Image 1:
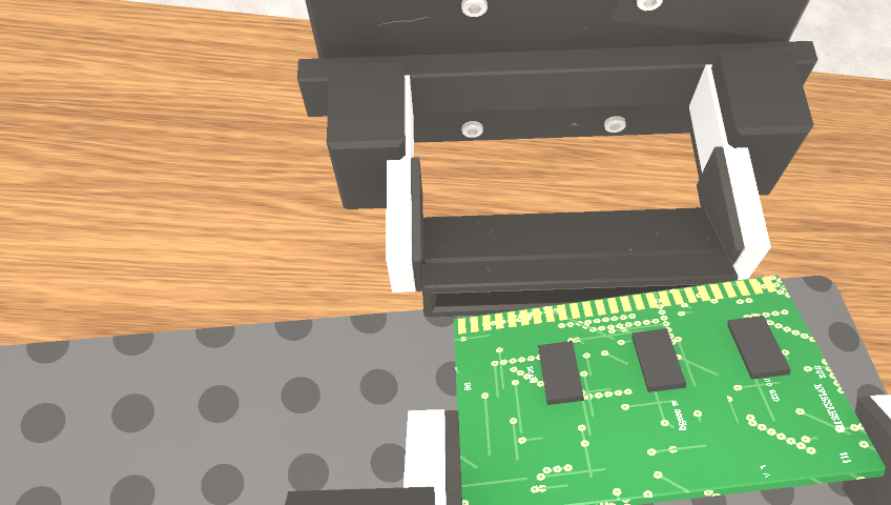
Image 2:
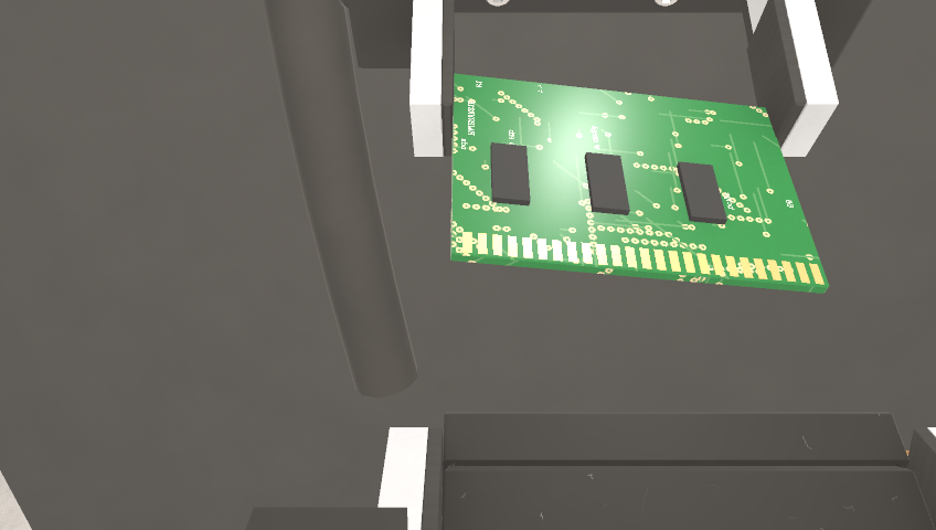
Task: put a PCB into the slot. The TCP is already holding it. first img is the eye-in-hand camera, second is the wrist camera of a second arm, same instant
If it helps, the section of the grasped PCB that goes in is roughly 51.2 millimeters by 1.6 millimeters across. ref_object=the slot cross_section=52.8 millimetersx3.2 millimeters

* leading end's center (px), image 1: x=613, y=300
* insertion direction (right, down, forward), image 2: [0.00, 0.75, -0.66]
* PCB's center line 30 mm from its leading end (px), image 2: x=617, y=126
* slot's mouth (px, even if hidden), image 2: x=663, y=426
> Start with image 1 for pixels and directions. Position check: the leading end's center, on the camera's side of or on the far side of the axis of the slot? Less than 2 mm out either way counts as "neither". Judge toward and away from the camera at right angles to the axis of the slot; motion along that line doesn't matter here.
camera's side
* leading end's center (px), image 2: x=643, y=274
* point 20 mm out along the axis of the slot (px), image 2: x=642, y=306
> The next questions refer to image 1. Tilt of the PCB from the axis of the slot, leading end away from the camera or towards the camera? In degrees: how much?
0°
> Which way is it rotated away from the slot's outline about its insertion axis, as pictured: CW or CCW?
CCW
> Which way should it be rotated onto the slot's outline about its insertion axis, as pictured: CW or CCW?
CW
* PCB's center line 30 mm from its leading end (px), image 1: x=654, y=446
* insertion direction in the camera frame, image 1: [-0.01, -0.58, 0.81]
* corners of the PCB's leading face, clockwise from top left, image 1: x=457, y=317, x=773, y=274, x=772, y=282, x=459, y=325
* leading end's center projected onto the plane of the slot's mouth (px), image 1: x=597, y=243
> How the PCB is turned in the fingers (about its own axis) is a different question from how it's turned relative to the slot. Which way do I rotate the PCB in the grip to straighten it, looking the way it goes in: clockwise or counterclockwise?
clockwise
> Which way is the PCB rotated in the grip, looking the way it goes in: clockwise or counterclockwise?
counterclockwise
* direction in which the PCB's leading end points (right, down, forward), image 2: [0.00, 0.75, -0.66]
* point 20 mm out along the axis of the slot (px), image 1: x=597, y=375
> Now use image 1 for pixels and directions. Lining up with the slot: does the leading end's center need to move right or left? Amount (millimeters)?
left, 5.4 mm
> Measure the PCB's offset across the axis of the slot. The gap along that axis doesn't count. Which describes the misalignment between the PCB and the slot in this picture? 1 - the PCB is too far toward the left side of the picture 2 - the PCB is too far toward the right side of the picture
2
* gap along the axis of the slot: 15.7 mm
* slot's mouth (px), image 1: x=579, y=297
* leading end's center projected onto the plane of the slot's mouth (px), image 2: x=660, y=373
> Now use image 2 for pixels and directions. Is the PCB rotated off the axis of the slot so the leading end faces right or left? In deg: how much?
0°
